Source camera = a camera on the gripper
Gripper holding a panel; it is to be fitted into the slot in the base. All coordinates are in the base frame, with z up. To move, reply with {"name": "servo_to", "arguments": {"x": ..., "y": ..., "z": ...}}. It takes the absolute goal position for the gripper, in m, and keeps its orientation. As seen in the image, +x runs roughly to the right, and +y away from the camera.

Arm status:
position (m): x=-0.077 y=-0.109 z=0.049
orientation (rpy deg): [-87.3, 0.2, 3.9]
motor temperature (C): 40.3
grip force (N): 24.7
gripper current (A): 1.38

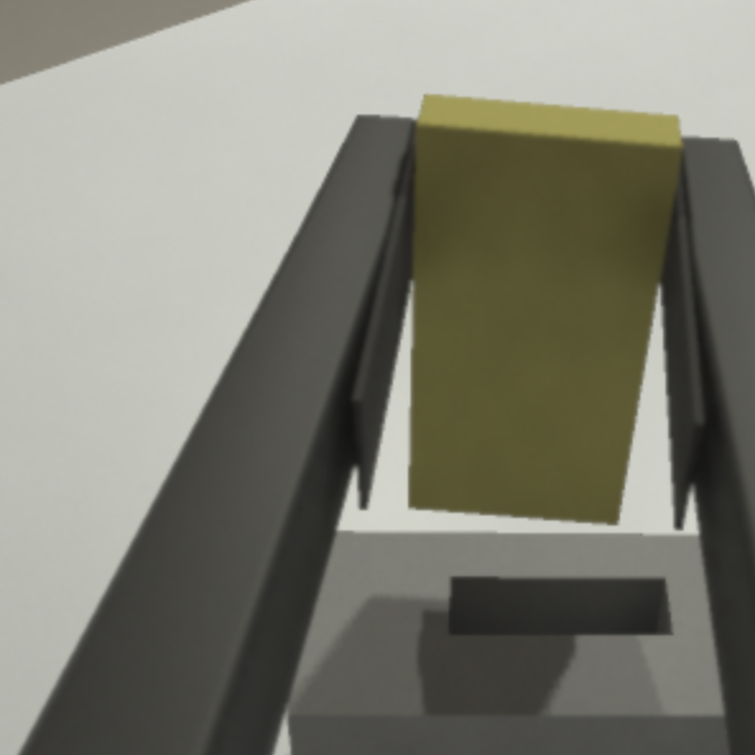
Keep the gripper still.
{"name": "servo_to", "arguments": {"x": -0.077, "y": -0.109, "z": 0.049}}

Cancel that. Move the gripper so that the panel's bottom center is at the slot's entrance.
{"name": "servo_to", "arguments": {"x": -0.071, "y": -0.114, "z": 0.038}}

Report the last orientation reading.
[-87.3, 0.2, 3.9]
